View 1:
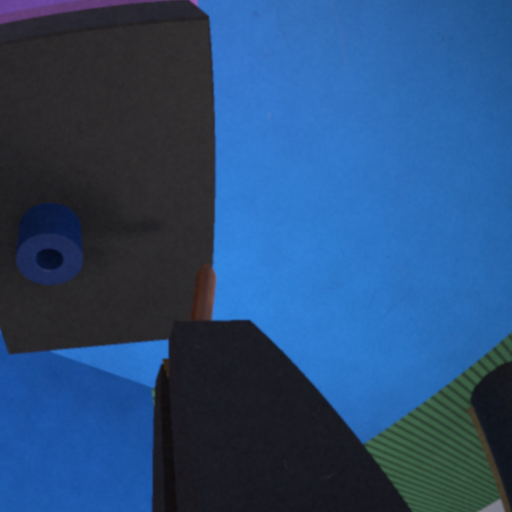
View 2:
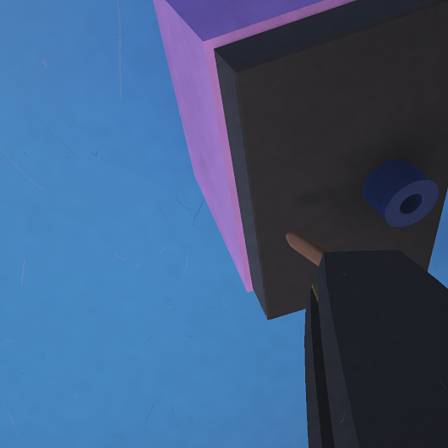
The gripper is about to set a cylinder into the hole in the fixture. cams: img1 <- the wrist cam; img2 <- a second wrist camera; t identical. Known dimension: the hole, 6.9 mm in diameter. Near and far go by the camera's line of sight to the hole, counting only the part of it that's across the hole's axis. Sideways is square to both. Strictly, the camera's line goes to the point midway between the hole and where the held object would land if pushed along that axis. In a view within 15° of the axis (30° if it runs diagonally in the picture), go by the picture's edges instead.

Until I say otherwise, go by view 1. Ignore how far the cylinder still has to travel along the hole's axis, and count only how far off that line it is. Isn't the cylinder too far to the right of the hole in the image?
Yes
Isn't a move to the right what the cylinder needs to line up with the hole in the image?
No
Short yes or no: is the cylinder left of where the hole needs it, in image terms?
No
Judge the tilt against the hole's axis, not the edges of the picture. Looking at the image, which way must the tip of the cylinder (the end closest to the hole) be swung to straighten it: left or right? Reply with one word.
left
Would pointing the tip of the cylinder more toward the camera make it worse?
Yes
